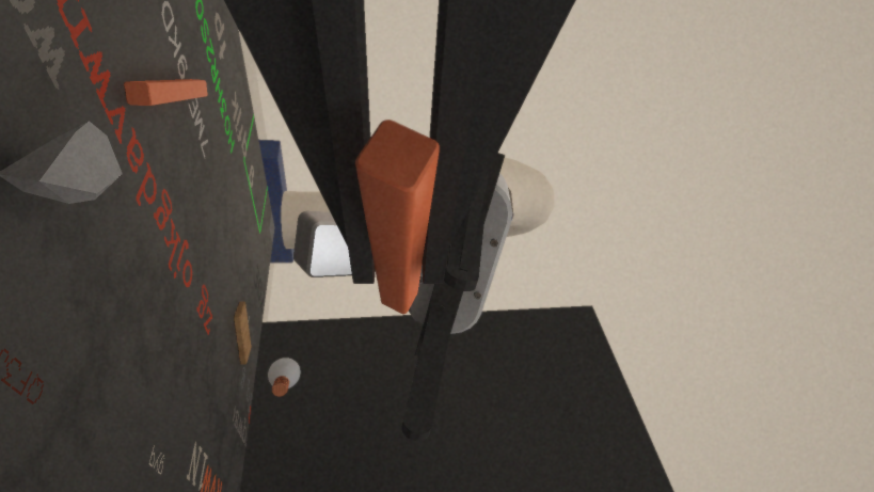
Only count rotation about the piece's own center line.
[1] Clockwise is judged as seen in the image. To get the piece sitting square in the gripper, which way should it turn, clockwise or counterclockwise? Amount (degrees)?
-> 27° counterclockwise
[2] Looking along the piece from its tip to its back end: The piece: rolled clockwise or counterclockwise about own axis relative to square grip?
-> counterclockwise
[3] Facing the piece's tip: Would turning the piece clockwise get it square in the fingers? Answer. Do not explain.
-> yes
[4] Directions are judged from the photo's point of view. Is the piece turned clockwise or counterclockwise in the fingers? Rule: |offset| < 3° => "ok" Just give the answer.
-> clockwise
